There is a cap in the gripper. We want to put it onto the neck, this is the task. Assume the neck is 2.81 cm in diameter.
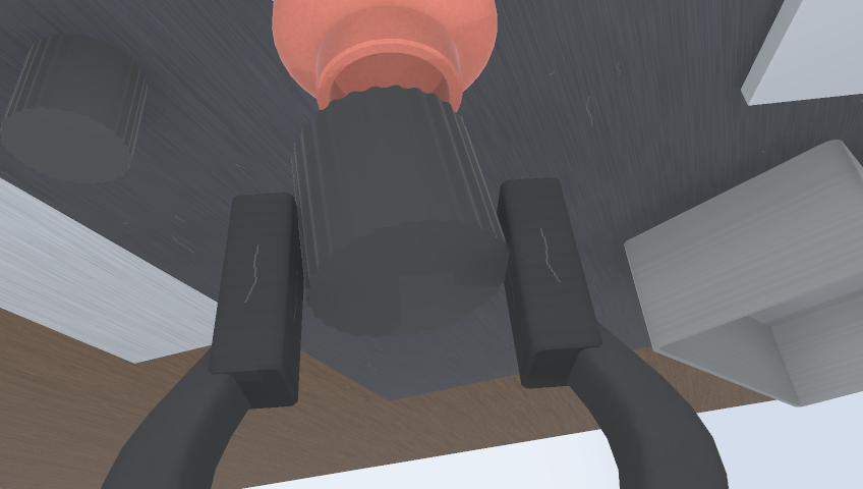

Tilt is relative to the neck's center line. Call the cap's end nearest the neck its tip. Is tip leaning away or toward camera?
away

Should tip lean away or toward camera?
toward

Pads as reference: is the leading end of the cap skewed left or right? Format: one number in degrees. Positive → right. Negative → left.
-7

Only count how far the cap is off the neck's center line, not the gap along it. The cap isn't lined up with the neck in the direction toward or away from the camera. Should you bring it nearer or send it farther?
Nearer

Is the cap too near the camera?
No

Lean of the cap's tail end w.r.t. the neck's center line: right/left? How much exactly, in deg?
right, 7°

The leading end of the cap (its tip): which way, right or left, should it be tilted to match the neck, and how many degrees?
Right, 7°

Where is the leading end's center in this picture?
[382, 156]

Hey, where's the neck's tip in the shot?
[390, 99]

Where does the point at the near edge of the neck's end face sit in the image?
[387, 43]

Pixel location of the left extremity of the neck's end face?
[319, 102]

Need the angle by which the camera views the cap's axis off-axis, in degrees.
46°

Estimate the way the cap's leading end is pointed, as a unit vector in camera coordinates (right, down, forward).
[-0.21, -0.79, 0.58]

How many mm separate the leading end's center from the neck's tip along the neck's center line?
10.3 mm

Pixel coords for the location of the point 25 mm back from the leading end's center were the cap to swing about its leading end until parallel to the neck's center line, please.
[387, 272]

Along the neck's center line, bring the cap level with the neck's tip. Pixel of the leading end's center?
[380, 116]
